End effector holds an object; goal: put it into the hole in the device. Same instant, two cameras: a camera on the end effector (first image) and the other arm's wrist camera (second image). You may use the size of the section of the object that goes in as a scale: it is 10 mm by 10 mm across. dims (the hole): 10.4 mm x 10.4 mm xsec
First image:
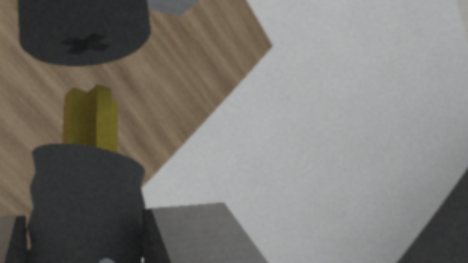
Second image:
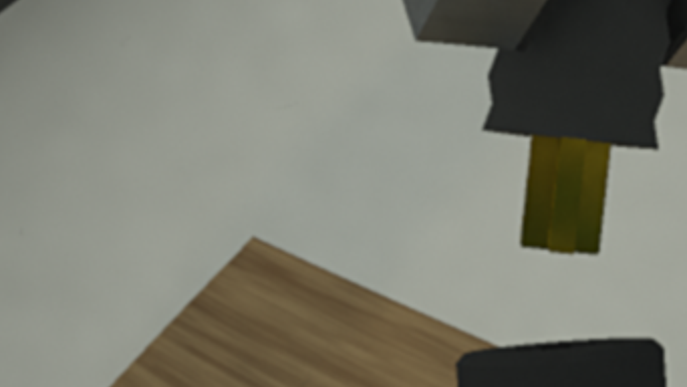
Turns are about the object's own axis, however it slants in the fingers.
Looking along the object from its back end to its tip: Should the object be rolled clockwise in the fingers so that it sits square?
No

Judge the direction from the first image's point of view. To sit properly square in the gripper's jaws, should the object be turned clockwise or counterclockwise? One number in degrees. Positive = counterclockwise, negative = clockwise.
30

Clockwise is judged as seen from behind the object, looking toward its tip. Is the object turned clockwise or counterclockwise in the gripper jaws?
Clockwise
